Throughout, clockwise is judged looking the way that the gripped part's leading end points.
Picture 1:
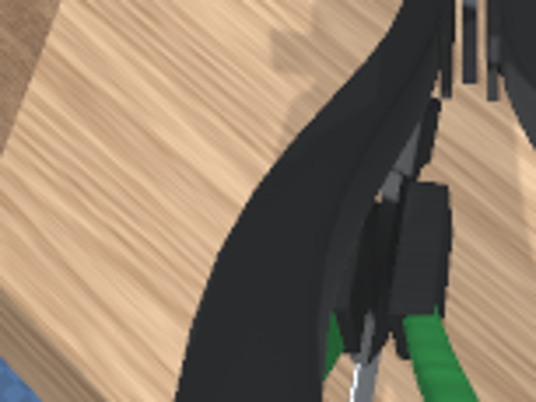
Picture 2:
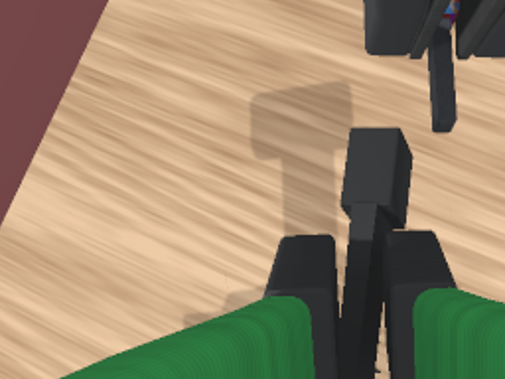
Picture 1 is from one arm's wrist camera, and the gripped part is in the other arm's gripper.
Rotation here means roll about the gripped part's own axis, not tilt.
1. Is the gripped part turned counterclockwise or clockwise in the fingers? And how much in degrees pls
14° counterclockwise
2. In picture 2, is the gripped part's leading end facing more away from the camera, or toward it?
Away
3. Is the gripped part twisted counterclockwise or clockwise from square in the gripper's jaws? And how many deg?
14° counterclockwise
